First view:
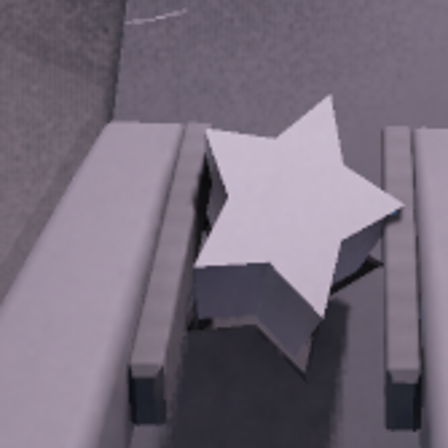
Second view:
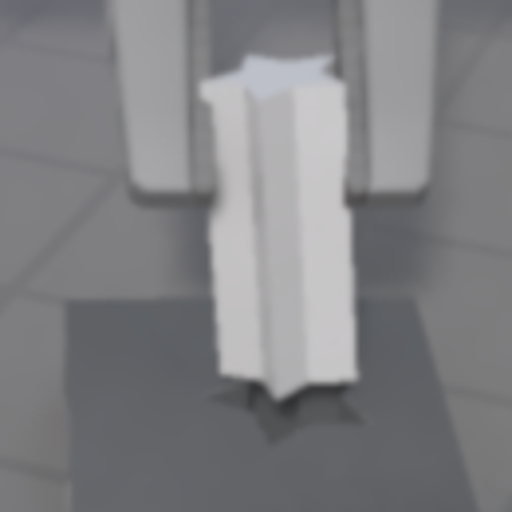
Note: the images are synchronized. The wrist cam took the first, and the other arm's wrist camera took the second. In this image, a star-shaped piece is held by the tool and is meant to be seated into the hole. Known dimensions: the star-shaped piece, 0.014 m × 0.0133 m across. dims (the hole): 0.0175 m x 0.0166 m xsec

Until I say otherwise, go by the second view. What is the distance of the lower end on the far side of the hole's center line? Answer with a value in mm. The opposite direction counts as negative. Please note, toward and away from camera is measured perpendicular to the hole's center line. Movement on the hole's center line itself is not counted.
+1

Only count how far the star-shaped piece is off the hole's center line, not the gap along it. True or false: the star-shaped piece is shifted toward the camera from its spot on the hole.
False

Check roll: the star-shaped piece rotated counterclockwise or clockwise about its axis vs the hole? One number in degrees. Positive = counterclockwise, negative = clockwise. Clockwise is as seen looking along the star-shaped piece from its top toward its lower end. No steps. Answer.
-1

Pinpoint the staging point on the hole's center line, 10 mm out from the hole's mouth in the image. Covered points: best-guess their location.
[297, 310]

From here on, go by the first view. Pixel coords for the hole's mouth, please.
[274, 265]

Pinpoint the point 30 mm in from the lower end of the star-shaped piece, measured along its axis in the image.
[291, 202]

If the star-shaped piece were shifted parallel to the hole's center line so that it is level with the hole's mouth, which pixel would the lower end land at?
[273, 275]

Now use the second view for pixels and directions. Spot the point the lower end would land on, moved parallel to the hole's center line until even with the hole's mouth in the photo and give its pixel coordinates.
[291, 389]

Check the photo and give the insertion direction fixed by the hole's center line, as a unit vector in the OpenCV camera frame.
[-0.01, 0.81, 0.59]

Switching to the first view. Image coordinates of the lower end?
[271, 267]

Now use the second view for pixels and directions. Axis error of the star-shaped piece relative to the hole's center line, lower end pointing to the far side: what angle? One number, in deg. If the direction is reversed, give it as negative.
-6

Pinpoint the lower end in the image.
[292, 366]

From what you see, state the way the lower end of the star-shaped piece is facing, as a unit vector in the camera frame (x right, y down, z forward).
[0.09, 0.86, 0.49]

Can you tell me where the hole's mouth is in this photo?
[291, 394]

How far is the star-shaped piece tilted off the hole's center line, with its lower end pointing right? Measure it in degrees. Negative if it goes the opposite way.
+7

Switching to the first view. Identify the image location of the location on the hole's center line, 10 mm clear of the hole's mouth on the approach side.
[268, 233]
